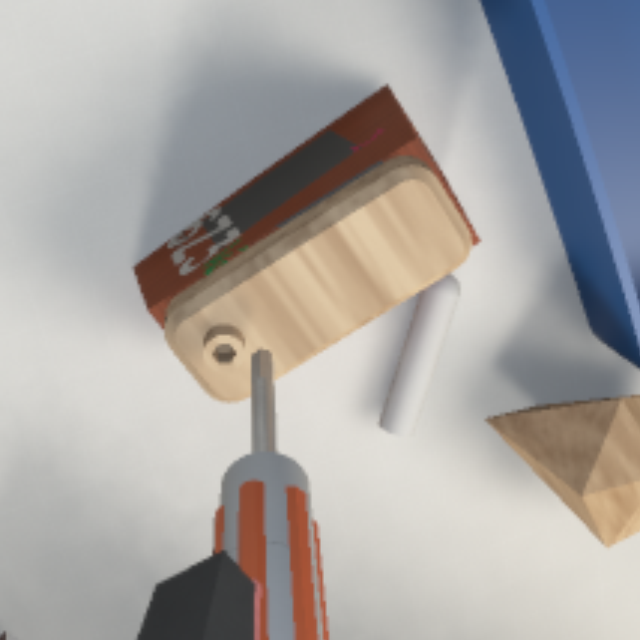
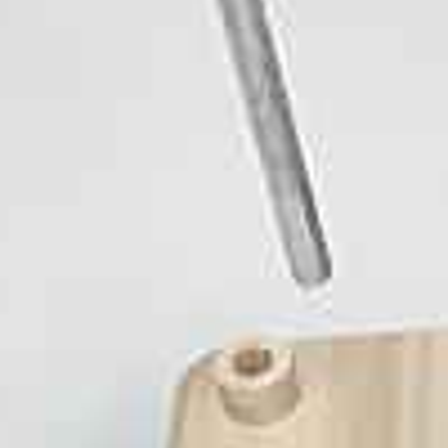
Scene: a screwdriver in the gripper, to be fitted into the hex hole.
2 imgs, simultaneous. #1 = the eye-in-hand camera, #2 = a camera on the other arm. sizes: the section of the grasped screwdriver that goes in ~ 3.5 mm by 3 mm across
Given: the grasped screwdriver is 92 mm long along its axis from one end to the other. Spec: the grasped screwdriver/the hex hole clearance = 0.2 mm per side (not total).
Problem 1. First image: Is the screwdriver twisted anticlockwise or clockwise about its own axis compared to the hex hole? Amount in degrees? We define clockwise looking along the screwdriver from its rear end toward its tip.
Unclear from this view: somewhere between 30° clockwise and 1° anticlockwise. A closer look or another angle would help.
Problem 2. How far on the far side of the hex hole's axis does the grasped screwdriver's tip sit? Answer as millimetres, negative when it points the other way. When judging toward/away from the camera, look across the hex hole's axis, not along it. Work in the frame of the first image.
-3.4
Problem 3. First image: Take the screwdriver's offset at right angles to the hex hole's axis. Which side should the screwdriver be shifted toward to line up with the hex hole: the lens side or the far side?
the far side
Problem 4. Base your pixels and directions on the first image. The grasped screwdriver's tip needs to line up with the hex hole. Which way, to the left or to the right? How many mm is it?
Left, 6.0 mm
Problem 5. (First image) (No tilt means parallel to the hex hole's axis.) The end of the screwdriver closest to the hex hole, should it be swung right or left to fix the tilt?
It should be swung left.
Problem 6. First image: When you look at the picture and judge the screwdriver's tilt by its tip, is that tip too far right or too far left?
The tip is too far right.
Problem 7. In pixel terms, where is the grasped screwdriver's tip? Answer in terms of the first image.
[262, 357]
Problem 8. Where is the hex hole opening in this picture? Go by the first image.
[224, 354]
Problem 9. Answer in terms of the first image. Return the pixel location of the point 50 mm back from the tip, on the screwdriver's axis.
[266, 548]
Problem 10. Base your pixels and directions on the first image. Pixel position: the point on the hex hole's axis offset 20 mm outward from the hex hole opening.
[226, 413]
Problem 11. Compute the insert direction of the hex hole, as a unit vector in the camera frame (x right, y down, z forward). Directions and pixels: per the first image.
[-0.14, -0.48, 0.86]
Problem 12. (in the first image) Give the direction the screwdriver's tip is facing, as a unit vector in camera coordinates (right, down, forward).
[-0.10, -0.49, 0.87]
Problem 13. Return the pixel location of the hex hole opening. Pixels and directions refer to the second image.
[252, 362]
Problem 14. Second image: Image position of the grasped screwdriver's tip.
[313, 277]
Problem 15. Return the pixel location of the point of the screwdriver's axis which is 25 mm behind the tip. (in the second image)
[248, 33]
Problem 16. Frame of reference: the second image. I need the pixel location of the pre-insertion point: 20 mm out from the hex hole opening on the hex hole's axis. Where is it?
[207, 181]
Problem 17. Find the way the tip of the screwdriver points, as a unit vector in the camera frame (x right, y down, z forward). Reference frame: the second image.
[0.21, 0.82, 0.53]
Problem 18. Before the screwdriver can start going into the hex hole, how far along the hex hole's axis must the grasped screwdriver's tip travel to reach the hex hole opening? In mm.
9.0 mm
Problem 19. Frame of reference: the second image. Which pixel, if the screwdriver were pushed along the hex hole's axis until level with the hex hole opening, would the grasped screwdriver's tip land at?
[331, 357]
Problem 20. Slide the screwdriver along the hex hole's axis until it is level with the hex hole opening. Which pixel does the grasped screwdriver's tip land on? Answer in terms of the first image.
[259, 332]
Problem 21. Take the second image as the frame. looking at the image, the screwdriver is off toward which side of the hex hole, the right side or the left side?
the right side
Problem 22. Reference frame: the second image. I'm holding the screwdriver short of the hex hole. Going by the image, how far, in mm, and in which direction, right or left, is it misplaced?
6.7 mm, right
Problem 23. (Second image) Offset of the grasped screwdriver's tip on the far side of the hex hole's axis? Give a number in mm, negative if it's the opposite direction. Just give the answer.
-1.8
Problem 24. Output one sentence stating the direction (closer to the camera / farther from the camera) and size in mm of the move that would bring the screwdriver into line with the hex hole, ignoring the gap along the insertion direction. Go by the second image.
Move it 1.8 mm farther from the camera.
